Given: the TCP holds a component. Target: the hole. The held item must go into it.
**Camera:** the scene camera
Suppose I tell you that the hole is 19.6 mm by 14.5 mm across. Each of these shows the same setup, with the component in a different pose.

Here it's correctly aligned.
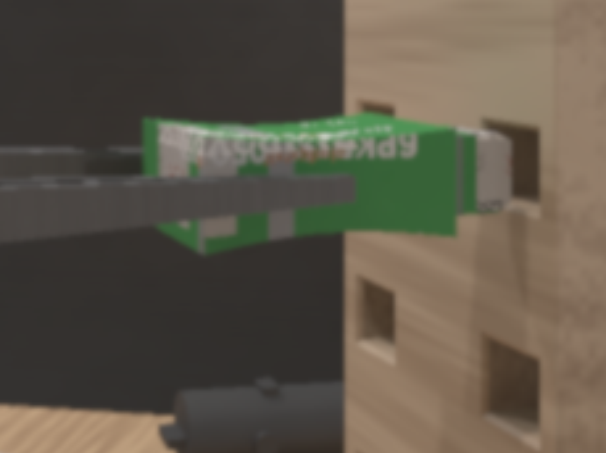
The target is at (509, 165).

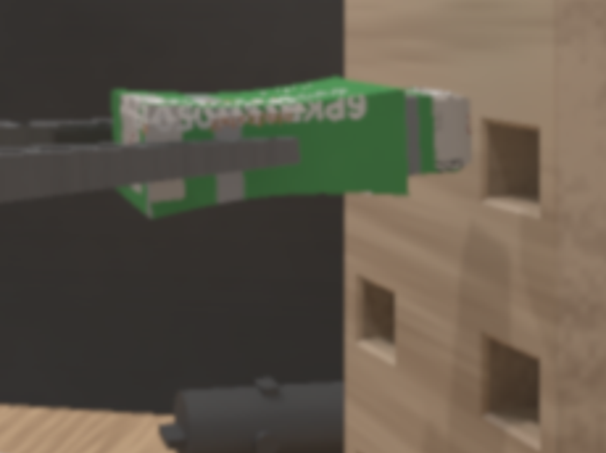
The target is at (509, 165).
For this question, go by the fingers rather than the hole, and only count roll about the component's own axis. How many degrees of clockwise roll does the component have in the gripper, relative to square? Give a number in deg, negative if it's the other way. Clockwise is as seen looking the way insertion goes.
0
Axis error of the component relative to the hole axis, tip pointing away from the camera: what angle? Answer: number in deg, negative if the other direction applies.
-5
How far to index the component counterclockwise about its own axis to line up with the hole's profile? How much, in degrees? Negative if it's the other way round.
0
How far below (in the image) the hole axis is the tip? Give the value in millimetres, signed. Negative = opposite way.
-7.6
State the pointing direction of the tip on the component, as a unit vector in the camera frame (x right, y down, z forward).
[0.96, -0.04, 0.28]

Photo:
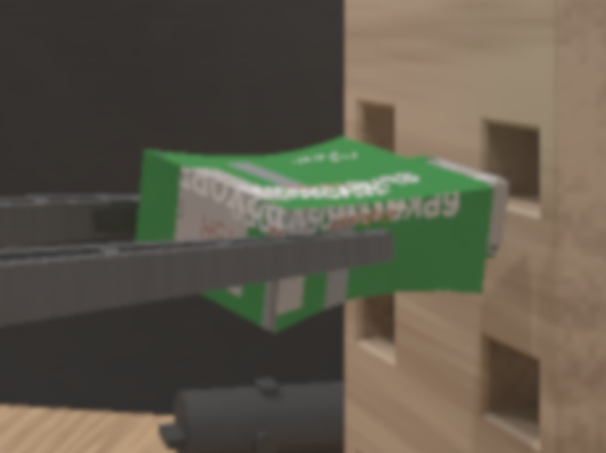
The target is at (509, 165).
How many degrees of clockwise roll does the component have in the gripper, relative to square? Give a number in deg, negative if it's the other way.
8
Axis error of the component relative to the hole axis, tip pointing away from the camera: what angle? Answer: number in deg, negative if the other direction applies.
19
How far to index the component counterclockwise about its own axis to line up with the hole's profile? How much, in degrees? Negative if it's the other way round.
8
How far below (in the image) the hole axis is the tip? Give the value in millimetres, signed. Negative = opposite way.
6.5
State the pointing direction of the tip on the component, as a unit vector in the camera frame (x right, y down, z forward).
[0.77, 0.02, 0.64]

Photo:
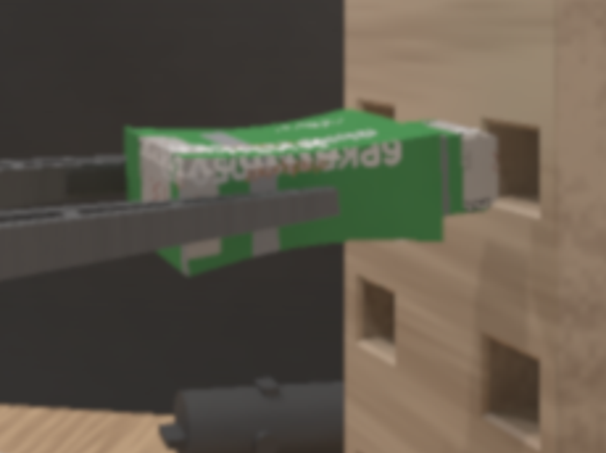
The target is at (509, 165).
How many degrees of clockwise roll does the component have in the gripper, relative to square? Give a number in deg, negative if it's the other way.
0
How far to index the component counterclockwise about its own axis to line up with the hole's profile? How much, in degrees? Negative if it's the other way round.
2
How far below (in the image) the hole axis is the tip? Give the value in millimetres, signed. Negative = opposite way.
-1.0
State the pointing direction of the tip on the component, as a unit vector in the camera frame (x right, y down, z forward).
[0.93, -0.05, 0.36]

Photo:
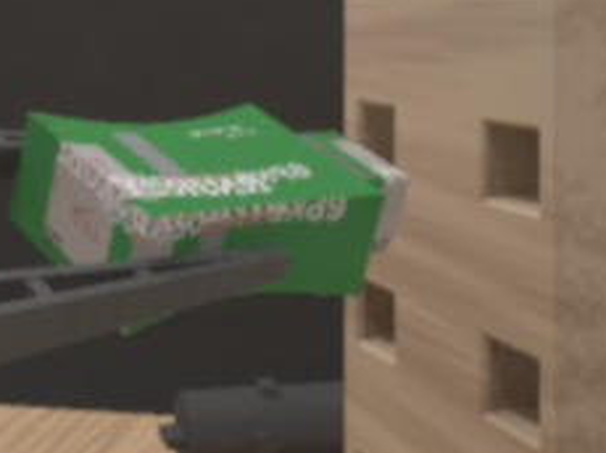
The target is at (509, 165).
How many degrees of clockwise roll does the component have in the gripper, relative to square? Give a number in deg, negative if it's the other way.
0
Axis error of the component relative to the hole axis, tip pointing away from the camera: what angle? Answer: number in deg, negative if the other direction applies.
18
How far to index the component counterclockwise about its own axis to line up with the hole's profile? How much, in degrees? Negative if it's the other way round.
19
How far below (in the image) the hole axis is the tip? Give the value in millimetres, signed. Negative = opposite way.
2.9
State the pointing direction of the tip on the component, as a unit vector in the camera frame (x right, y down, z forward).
[0.77, 0.03, 0.63]

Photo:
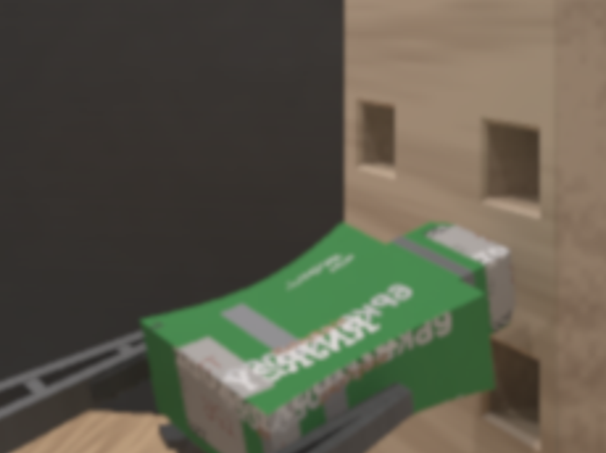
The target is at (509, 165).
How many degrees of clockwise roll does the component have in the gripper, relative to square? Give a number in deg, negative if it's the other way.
0
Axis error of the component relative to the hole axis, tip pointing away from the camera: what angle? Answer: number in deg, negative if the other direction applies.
9
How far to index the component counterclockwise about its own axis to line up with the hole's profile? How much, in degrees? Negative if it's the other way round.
13
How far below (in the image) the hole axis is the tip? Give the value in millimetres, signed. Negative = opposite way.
17.5
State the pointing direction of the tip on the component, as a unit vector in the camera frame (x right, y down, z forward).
[0.80, -0.28, 0.53]
